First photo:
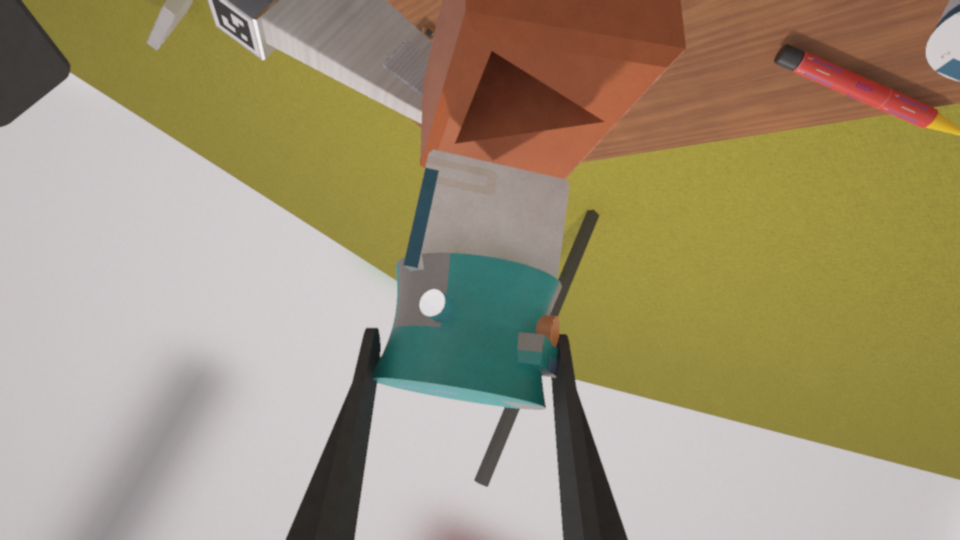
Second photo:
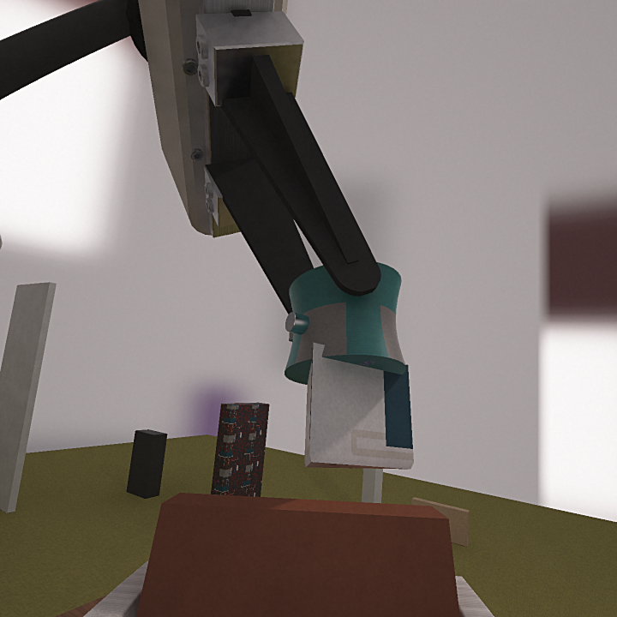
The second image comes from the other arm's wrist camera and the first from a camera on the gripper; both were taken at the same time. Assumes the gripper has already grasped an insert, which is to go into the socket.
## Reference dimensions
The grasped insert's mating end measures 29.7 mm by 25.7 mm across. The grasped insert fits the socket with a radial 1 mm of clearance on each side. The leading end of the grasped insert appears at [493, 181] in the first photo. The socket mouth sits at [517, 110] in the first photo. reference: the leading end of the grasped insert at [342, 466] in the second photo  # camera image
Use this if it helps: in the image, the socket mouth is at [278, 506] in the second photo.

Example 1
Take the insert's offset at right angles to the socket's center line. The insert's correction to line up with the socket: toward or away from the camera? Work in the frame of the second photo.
Away
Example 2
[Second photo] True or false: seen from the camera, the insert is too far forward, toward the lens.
True
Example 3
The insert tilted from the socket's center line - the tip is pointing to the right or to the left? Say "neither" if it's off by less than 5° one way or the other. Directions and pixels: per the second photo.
neither
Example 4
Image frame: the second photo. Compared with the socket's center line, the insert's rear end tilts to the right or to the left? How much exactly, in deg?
left, 1°
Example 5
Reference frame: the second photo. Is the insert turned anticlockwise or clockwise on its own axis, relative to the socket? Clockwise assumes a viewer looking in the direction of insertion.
anticlockwise
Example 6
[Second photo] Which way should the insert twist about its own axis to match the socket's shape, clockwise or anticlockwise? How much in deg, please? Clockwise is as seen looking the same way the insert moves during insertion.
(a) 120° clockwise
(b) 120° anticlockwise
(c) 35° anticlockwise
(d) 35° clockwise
d
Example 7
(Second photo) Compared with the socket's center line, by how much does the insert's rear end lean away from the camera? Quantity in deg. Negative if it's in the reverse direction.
-10
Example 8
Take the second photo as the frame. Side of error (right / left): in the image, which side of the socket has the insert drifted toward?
Right
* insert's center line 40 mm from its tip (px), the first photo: [461, 361]
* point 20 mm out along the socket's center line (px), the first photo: [518, 203]
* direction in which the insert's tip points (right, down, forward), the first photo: [0.17, -0.94, 0.31]
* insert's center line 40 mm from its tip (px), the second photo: [343, 310]
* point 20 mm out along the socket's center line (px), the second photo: [285, 420]
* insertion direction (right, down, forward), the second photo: [-0.05, 0.84, -0.54]
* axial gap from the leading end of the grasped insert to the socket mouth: 9.3 mm
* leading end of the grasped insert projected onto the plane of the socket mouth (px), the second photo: [342, 509]
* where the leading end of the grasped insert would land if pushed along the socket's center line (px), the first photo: [493, 143]
